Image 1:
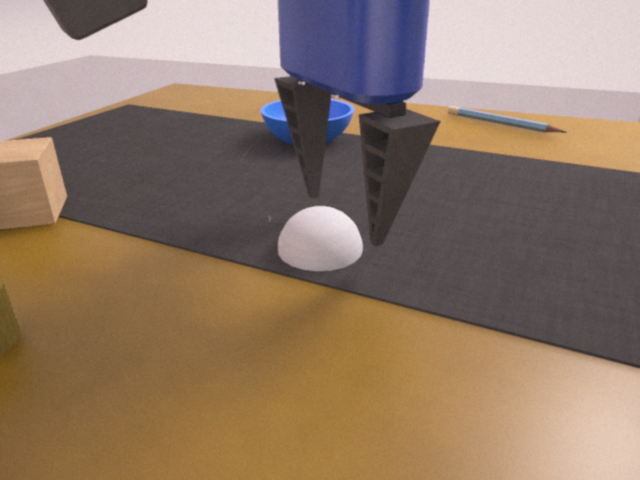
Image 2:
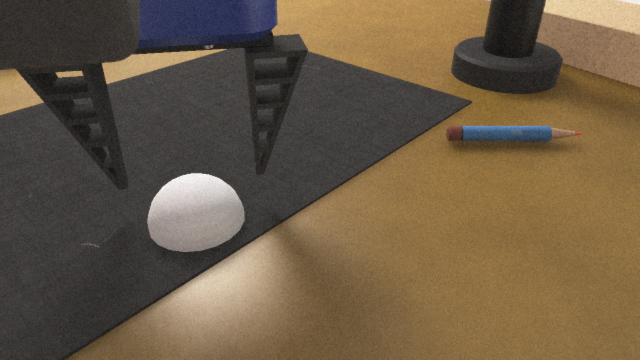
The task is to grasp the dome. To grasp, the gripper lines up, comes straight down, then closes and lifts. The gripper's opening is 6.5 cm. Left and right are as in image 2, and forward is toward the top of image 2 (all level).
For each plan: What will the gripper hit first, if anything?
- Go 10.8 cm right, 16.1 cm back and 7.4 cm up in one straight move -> Nothing
